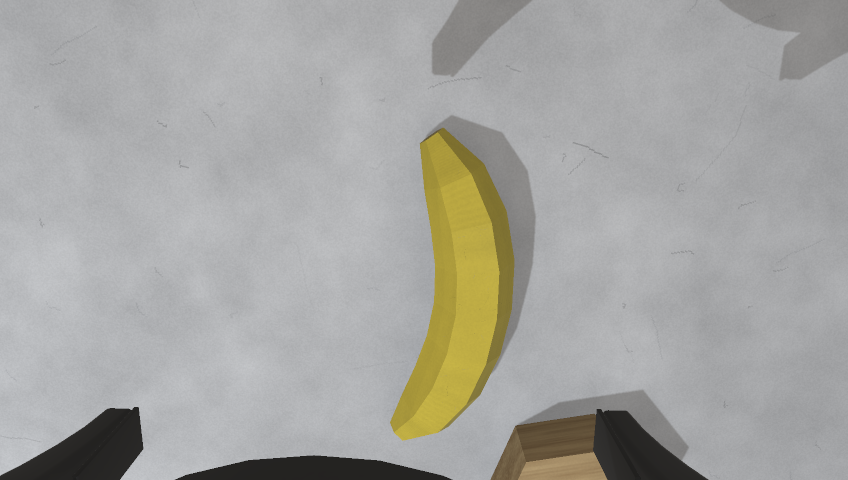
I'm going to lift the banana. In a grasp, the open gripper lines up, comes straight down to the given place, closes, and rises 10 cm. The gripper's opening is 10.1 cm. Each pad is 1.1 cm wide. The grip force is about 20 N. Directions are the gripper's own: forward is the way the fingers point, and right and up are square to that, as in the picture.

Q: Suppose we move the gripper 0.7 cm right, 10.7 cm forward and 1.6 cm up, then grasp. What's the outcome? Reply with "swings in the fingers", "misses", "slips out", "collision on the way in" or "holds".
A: slips out
